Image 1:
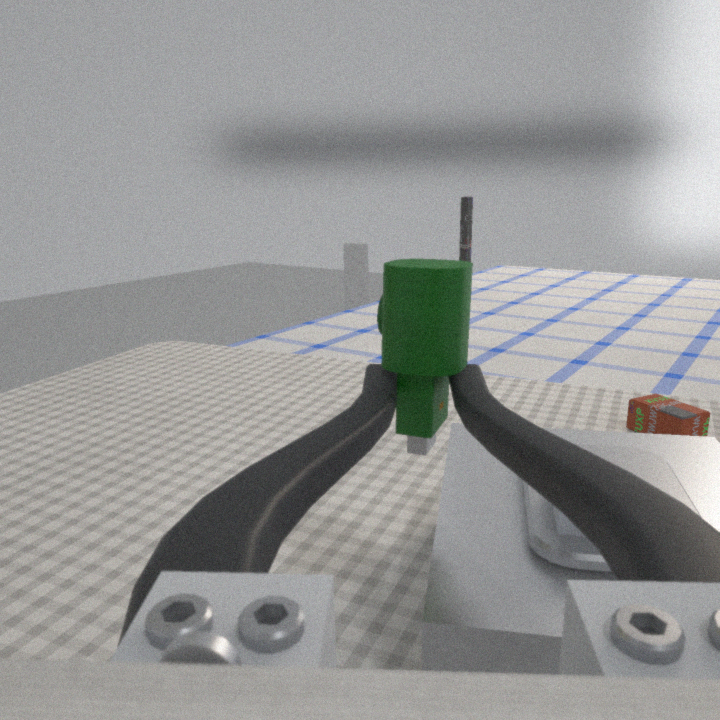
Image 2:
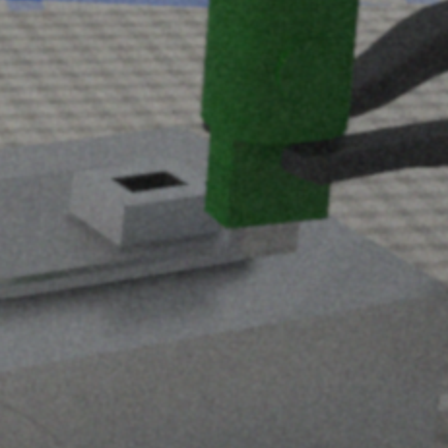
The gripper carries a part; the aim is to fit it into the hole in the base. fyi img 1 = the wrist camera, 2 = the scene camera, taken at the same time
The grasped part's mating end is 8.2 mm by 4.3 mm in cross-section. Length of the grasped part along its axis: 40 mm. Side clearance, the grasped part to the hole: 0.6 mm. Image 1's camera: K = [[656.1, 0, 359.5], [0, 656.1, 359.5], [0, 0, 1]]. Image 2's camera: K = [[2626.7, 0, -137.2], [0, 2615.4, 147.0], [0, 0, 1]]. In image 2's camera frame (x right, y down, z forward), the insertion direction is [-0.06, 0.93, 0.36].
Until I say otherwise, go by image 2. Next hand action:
Swing the part's rear end 2 degrees to the right, pivoting on its lower end. Twist it 10 degrees anticlockwise, as seen from its rear end. Move the part 17 mm to the left and 31 mm away from the viewer. Then push it straight in.
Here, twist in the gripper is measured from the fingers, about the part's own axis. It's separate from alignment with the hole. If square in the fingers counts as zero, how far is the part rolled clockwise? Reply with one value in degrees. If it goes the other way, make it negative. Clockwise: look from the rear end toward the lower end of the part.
17
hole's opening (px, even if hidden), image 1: [591, 486]
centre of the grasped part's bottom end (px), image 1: [421, 448]
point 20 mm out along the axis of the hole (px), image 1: [600, 392]
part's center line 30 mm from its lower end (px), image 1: [426, 311]
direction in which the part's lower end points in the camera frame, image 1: [-0.01, 0.97, 0.24]
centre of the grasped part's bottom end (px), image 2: [262, 250]
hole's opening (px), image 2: [149, 181]
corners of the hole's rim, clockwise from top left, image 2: [113, 178], [165, 171], [185, 184], [133, 191]
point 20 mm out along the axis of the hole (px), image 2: [163, 55]
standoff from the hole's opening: 4 mm
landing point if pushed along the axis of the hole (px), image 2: [259, 276]
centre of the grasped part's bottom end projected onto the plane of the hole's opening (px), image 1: [421, 464]
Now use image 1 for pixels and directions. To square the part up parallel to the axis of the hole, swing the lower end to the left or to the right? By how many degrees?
right, 1 degree
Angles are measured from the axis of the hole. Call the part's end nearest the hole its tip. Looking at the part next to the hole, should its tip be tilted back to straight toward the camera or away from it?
Its tip should be tilted back away from the camera.
